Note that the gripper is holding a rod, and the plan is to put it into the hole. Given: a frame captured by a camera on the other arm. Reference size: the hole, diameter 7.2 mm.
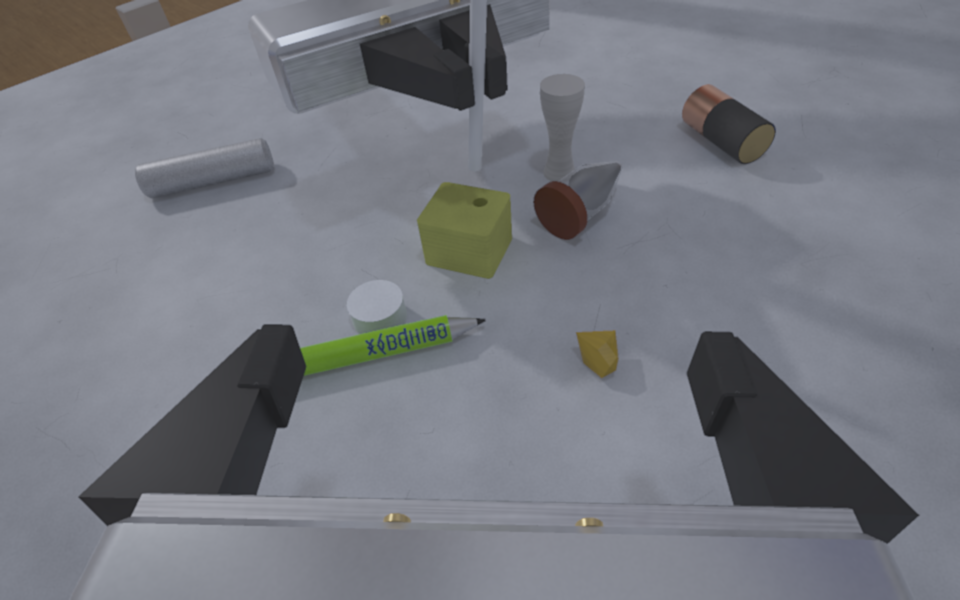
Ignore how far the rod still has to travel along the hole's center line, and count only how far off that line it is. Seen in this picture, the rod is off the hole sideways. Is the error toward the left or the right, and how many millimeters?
Toward the left, 0.9 mm
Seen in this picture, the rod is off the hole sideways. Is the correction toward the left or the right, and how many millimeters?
Toward the right, 0.9 mm
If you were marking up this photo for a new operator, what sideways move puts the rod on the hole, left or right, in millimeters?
Right, 0.9 mm
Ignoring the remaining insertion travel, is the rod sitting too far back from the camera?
No.
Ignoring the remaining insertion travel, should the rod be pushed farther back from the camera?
Yes.
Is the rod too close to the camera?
Yes.
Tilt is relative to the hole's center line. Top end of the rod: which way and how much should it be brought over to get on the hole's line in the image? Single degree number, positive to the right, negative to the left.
-6°
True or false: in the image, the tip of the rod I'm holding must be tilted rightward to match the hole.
True
